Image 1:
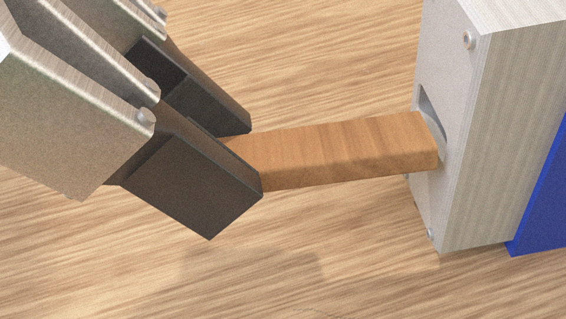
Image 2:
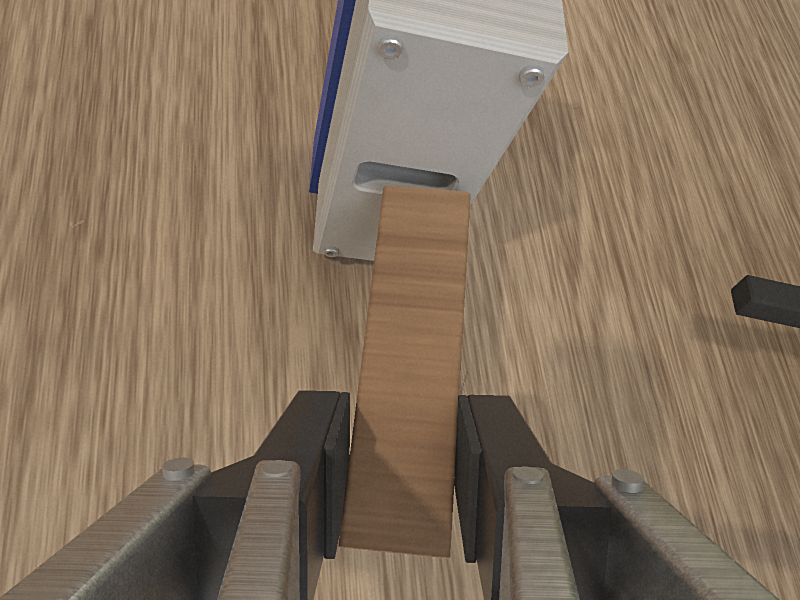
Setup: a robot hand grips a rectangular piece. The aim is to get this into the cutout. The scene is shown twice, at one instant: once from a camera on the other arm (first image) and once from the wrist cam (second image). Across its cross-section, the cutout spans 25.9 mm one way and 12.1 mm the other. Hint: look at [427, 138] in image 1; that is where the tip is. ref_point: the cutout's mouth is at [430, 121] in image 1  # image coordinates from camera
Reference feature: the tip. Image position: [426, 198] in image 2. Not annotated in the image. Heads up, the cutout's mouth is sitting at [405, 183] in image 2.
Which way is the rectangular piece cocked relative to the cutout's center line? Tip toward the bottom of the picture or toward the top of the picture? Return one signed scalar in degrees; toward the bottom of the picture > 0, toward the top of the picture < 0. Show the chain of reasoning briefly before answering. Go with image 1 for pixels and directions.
Tip at [427, 138]
50 mm back along its center line: [270, 160]
If it were straight, that would be at [271, 167]
The difference has a component of 7.1 px toward the top of the picture
At about 3.18 px/mm, that's 7.1 / 3.18 = 2.2 mm
Its rear end leans asin(2.2 / 50) = 3° that way, so its tip points toward the bottom of the picture
Final answer: 3
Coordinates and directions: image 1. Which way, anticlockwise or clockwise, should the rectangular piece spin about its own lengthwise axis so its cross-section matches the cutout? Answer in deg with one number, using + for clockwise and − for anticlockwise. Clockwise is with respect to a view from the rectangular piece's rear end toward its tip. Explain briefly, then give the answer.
Across its tip, its midline runs from [426, 150] to [427, 127]
Matched to the cutout, that would run from [425, 148] to [428, 129]
So it's rolled about 14° anticlockwise
Final answer: 14
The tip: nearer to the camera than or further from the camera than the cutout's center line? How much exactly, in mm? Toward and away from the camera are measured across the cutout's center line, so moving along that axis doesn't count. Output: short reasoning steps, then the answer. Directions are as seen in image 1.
Image 1: tip at [427, 138], cutout at [430, 121]
Image 2: tip at [426, 198], cutout at [405, 183]
Let g be the gap along the axis, d the offset away from image 1's camera, and s the offset downward in image 1
s ≈ 5.2 mm
In image 1 it looks 1.9 mm out along the axis: 0.95 g + 0.3 d = 1.9
In image 2 it looks 5.7 mm across the axis (right is positive): -0.82 d + 0.58 s = 5.7
Solving: g = 3.0 mm, d = -3.3 mm
Final answer: 3.3 mm nearer
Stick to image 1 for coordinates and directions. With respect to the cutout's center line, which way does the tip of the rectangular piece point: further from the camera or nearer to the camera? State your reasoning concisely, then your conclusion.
If it were straight, the rectangular piece would be seen about 73° from end-on
It's seen about 76° from end-on
Its rear end leans 76 - 73 = 3° further from the camera, so its tip points nearer to the camera
Final answer: Nearer
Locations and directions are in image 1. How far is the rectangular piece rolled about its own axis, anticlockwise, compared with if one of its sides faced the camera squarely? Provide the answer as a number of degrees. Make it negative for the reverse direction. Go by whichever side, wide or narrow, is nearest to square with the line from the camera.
-35
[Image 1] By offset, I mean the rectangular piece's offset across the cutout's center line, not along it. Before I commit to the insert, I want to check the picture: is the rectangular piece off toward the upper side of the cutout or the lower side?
It's off toward the lower side in the picture.
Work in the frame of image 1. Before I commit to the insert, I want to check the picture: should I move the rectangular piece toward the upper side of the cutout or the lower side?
Move it toward the upper side in the picture.
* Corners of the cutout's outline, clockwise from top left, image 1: [419, 81], [447, 137], [442, 163], [415, 108]
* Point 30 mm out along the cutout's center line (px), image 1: [339, 138]
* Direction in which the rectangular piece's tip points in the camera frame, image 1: [0.99, -0.13, -0.02]
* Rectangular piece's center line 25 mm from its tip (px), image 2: [418, 283]
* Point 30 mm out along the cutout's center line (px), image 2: [403, 286]
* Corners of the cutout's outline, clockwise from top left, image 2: [360, 161], [459, 177], [445, 202], [352, 188]
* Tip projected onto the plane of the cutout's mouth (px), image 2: [426, 188]
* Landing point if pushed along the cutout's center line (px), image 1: [436, 137]
